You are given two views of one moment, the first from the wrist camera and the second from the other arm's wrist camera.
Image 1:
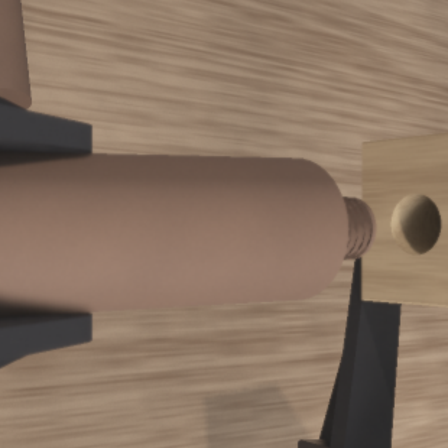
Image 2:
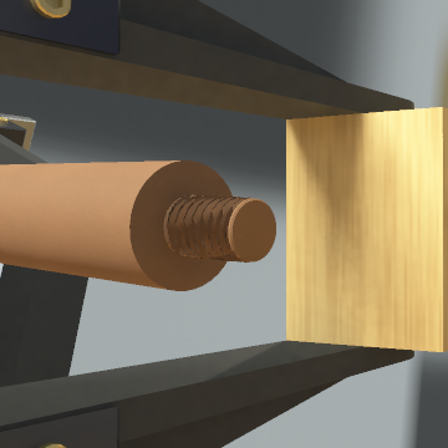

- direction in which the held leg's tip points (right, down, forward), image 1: [0.76, -0.03, 0.65]
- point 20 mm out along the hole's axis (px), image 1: x=366, y=224
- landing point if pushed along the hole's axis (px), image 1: x=421, y=228
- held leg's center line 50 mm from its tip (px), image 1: x=199, y=230
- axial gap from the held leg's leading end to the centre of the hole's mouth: 27.4 mm
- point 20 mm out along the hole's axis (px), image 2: x=282, y=238
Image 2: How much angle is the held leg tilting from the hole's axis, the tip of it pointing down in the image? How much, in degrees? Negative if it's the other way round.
+3
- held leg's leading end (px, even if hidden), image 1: x=352, y=228
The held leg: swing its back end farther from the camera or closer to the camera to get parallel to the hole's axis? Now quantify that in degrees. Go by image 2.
farther, 1°
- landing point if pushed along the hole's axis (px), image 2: x=349, y=230
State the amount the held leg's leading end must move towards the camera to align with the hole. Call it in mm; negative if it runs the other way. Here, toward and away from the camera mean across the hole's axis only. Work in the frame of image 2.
-1.0
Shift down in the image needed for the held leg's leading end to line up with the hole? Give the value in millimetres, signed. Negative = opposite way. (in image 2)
+1.9
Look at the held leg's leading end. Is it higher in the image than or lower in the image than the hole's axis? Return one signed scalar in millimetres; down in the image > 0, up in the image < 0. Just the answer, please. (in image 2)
-1.9
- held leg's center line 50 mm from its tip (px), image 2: x=110, y=220
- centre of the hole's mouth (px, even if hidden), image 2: x=351, y=238
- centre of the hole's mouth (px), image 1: x=415, y=224
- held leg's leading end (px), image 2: x=255, y=230
